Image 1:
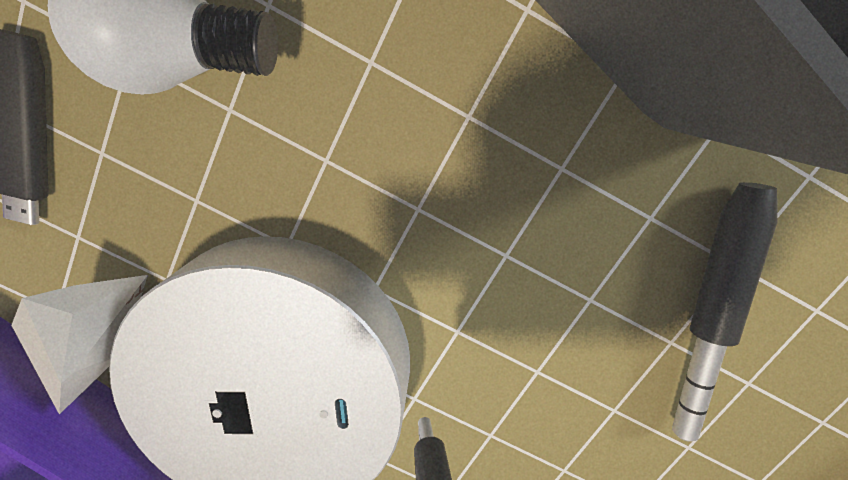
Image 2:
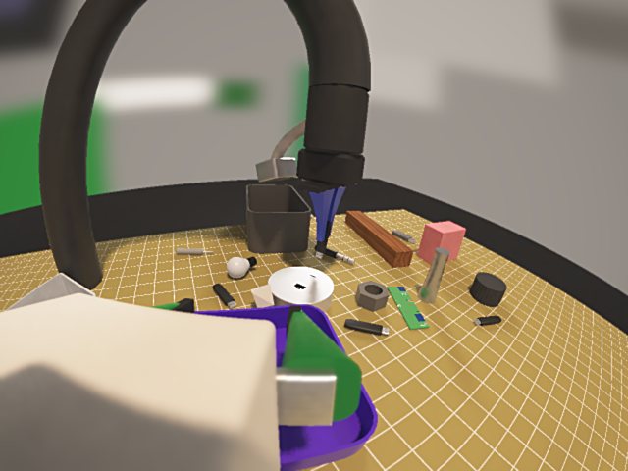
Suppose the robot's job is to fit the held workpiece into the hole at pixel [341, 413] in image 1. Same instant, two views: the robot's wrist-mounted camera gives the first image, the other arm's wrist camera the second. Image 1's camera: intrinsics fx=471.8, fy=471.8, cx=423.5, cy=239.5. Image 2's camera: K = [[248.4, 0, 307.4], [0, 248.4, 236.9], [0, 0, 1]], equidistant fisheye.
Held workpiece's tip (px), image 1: (424, 432)
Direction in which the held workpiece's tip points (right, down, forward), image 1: [-0.13, -0.36, 0.93]
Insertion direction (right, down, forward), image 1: [0.06, -0.33, 0.94]
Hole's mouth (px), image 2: (313, 275)
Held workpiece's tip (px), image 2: (318, 257)
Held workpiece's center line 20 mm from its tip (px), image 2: (322, 241)
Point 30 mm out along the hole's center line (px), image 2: (315, 252)
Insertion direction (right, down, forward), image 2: [-0.08, 0.91, 0.40]
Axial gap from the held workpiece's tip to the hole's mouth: 12.9 mm
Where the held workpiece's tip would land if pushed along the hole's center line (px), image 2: (317, 266)
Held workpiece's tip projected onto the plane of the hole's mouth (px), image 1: (428, 392)

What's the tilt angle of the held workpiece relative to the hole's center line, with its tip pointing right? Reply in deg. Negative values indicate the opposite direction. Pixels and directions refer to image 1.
-11

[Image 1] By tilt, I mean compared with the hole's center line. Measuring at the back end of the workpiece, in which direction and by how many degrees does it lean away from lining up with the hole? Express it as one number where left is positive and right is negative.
-11°

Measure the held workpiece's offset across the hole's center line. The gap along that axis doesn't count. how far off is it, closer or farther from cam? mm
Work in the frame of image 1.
closer, 10.9 mm

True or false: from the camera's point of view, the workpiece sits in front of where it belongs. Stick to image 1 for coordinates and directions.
True

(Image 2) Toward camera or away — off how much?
21.0 mm away from the camera.

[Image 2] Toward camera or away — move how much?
21.0 mm toward the camera.
